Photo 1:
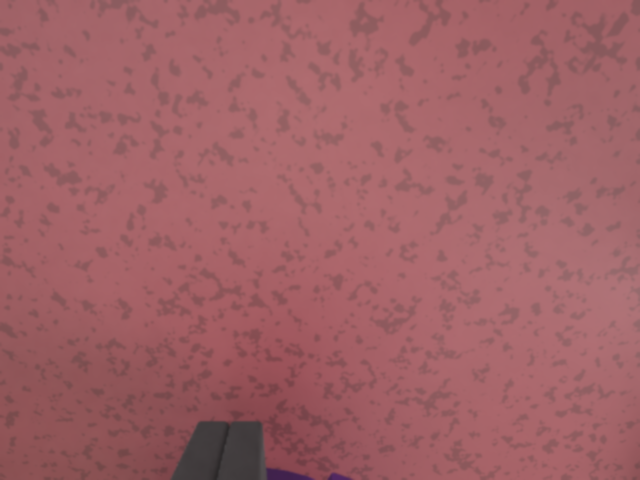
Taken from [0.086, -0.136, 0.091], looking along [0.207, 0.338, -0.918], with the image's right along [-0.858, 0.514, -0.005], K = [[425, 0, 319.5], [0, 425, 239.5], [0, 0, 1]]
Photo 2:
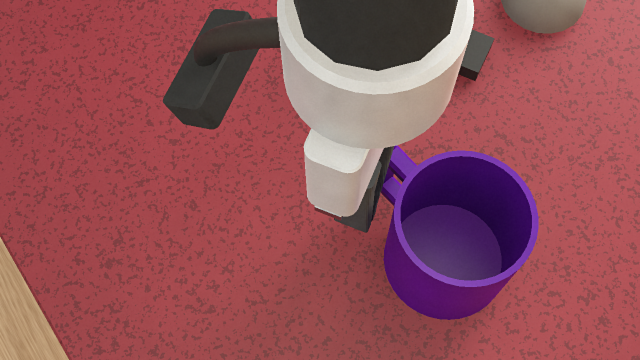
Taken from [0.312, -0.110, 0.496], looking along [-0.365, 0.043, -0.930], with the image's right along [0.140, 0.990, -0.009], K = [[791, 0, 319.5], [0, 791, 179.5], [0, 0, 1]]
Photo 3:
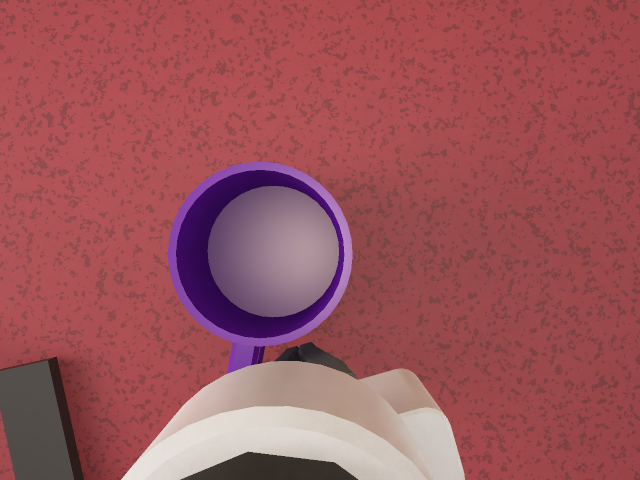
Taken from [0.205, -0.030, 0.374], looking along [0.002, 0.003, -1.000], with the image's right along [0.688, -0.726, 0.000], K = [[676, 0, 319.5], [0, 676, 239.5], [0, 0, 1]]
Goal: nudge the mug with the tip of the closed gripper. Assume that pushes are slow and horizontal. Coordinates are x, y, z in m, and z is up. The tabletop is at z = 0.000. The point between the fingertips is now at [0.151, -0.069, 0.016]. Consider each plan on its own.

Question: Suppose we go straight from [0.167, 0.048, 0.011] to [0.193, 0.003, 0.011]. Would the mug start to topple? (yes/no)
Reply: no

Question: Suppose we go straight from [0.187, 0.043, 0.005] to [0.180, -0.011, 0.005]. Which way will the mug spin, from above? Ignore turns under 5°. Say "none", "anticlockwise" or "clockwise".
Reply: none

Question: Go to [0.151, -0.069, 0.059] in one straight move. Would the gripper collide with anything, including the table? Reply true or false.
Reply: false
